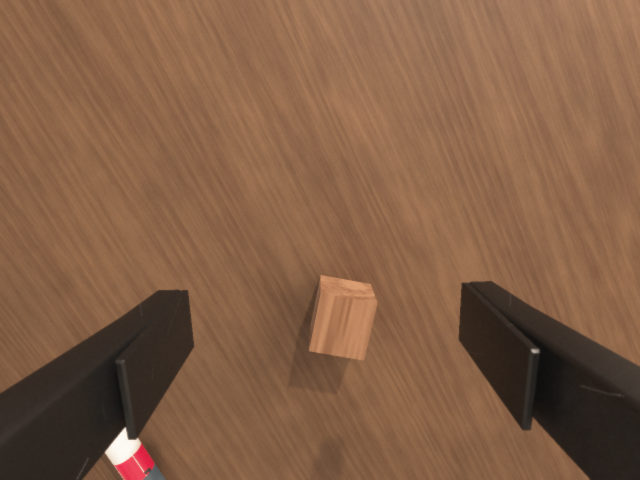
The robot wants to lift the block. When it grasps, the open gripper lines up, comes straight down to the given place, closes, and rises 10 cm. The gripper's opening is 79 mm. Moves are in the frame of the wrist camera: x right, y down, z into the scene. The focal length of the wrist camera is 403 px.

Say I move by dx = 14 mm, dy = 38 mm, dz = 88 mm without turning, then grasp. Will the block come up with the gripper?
No.

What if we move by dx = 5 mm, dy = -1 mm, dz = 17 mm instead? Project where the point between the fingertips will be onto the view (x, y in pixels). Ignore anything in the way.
(337, 302)

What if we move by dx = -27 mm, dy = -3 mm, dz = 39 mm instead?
(253, 287)

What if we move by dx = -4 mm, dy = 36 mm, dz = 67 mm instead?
(313, 365)

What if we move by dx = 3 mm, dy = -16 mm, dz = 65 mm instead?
(329, 253)

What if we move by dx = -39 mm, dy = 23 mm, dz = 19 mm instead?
(210, 372)

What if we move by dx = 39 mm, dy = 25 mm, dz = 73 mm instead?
(404, 338)

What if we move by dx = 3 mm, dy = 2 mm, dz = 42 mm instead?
(332, 299)

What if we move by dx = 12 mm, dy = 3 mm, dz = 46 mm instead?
(353, 300)
